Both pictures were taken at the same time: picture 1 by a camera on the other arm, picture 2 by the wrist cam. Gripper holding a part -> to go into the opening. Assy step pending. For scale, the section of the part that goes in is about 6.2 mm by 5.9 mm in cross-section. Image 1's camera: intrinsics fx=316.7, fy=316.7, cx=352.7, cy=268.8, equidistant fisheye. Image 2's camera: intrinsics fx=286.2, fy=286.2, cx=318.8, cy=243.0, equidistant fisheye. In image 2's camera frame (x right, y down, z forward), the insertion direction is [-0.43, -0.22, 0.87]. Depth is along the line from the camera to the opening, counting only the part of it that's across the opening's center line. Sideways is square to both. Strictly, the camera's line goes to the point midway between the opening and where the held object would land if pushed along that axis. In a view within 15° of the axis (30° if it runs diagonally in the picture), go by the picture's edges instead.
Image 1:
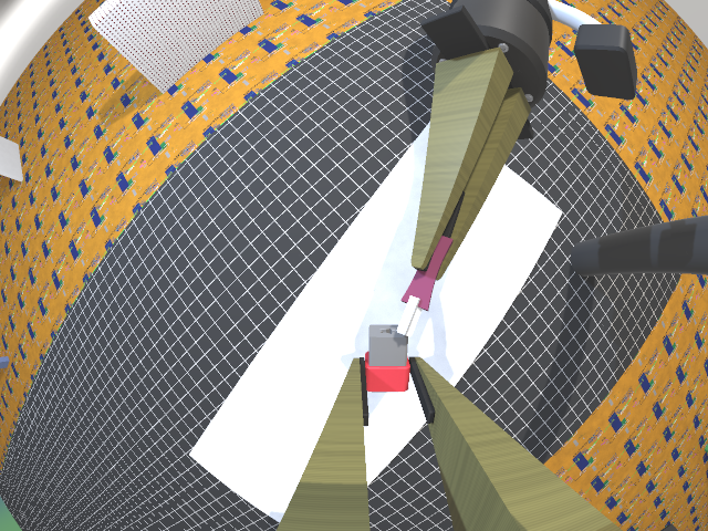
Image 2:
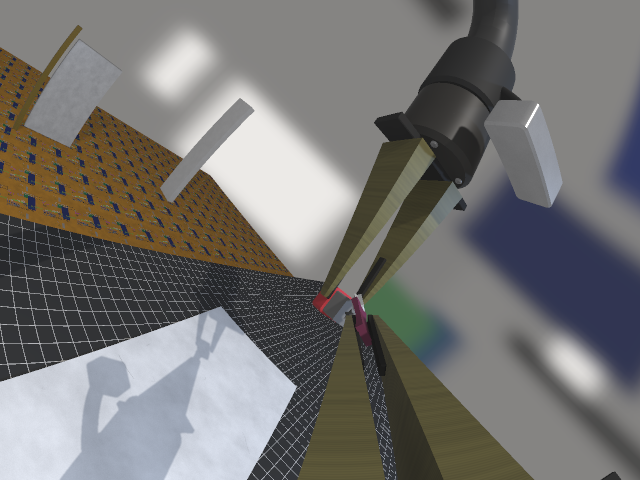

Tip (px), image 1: [403, 334]
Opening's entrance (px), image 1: [387, 330]
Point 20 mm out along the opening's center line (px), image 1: [389, 282]
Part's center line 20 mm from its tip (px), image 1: [422, 285]
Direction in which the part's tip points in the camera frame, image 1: [-0.38, 0.91, -0.14]
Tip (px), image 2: [356, 297]
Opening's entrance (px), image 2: [348, 315]
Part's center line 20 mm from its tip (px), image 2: [360, 313]
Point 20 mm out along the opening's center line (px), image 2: [369, 331]
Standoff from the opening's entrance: 0.002 m
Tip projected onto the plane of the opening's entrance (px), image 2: [354, 296]
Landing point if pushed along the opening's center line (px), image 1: [402, 339]

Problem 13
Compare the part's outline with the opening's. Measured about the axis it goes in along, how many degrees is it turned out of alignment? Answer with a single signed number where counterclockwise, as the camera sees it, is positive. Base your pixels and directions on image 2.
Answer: -19 degrees

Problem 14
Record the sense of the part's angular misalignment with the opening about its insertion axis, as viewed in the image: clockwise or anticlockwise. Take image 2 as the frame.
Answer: clockwise

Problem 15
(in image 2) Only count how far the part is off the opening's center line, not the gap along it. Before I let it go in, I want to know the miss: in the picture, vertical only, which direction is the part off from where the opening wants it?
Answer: Up

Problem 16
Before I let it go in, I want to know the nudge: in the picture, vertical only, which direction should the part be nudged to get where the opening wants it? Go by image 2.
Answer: Down

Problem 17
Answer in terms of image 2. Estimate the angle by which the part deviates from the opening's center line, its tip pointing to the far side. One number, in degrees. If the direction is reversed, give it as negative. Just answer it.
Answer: 23

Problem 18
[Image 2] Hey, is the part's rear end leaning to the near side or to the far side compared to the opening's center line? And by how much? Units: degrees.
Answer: Near side, 23 degrees

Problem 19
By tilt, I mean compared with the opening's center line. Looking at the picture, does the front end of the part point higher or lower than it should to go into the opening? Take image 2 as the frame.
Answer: higher

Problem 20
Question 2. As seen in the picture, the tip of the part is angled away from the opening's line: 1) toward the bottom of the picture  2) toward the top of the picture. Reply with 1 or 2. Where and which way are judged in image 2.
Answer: 2

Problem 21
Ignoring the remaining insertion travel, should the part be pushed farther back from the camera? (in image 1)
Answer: Yes.

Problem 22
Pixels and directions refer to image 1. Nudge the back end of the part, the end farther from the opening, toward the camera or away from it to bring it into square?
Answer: Toward the camera
